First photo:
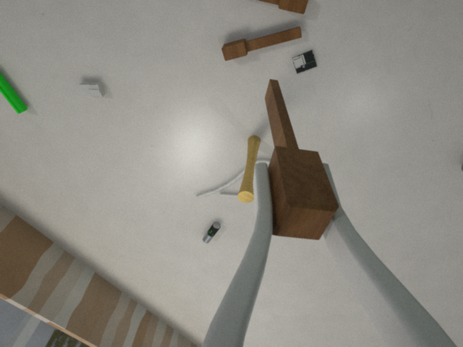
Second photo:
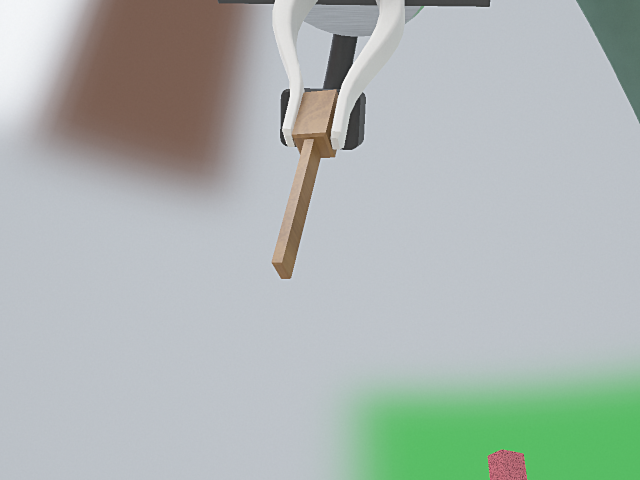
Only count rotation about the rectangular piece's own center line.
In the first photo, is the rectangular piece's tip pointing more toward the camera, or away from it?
Away

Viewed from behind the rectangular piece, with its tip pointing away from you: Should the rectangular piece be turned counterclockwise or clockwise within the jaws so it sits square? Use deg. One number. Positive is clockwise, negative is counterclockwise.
-9

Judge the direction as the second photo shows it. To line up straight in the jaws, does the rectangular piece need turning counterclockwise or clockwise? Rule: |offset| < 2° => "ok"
Clockwise

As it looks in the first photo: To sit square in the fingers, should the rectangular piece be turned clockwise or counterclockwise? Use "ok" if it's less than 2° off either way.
Counterclockwise

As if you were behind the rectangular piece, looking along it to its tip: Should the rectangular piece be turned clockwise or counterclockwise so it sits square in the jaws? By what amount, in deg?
Counterclockwise, 9°
